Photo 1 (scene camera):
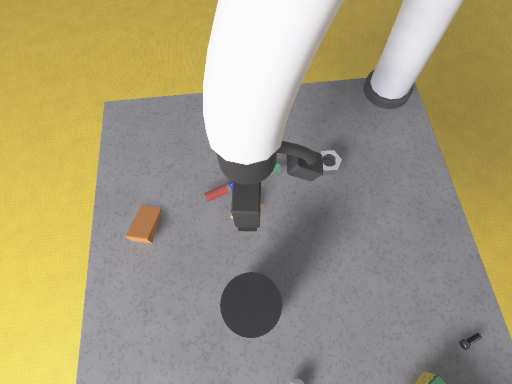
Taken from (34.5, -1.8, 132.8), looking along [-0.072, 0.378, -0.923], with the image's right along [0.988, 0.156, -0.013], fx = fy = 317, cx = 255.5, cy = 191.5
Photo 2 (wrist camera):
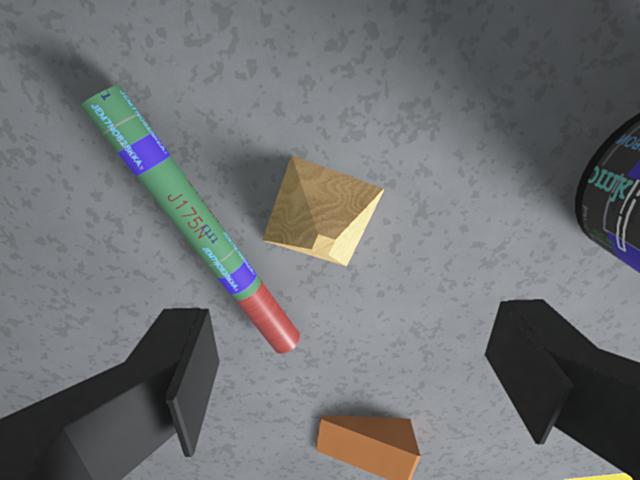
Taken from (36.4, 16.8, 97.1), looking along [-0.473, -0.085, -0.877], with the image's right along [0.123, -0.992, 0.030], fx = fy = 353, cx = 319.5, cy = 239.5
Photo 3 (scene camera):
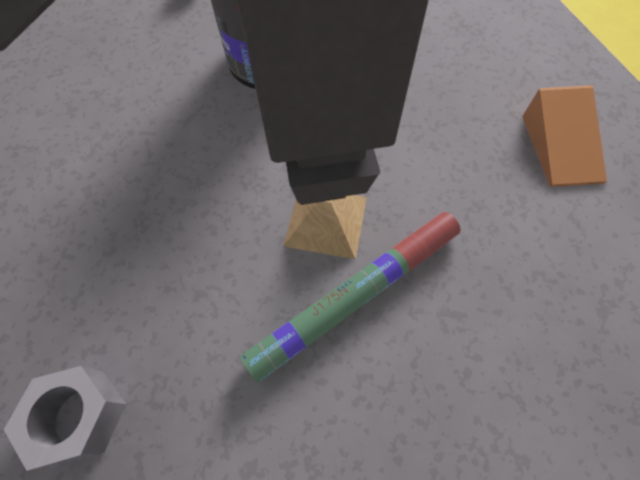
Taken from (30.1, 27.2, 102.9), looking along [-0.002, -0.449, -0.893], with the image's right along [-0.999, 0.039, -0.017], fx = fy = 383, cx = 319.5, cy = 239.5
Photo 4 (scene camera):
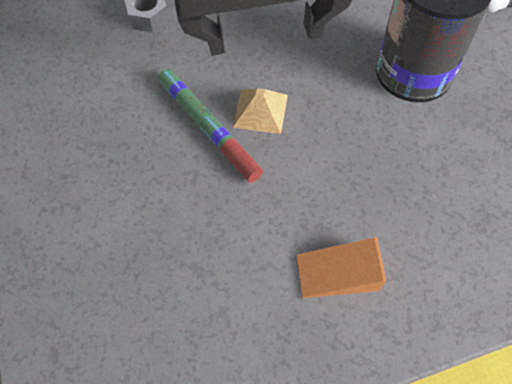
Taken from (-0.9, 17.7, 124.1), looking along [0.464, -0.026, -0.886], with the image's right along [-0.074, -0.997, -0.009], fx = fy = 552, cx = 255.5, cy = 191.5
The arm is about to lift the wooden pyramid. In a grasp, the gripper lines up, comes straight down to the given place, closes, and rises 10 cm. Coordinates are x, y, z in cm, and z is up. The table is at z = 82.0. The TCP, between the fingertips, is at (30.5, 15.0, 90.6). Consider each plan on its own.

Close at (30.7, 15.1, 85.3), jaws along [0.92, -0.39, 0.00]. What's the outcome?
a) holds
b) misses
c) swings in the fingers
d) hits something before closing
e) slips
b

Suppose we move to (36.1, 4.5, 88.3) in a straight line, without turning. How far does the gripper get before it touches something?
About 5.5 cm

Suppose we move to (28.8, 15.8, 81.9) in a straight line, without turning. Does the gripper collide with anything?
Yes.
